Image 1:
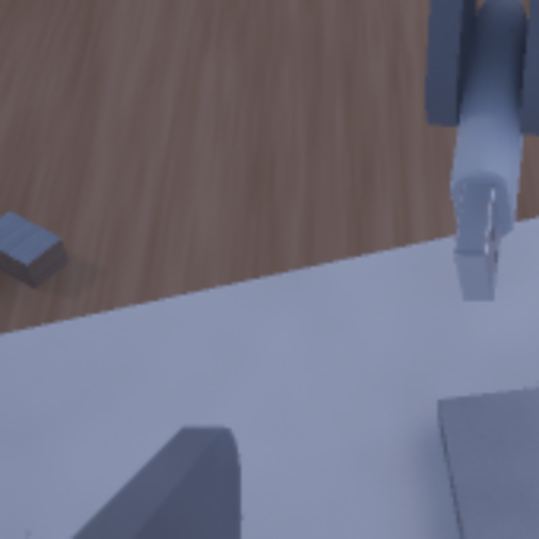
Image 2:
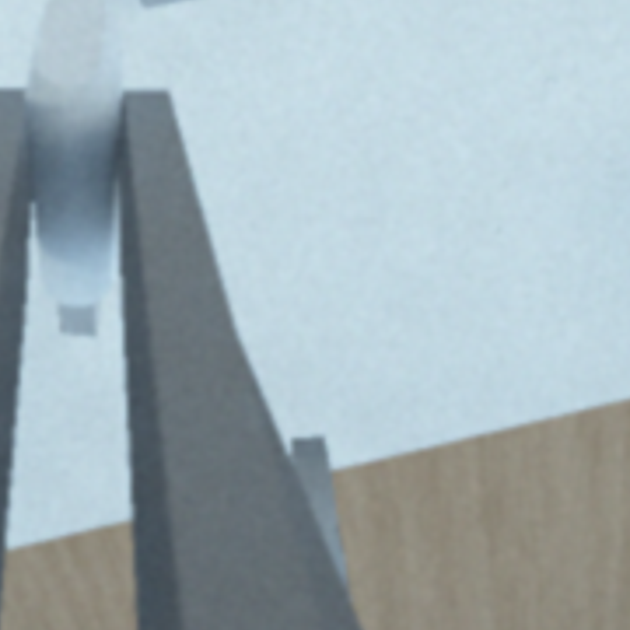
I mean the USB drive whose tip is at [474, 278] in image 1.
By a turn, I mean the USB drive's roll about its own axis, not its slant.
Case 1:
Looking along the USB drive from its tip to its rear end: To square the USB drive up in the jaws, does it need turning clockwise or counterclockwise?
Clockwise
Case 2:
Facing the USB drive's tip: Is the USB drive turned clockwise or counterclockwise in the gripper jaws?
Counterclockwise
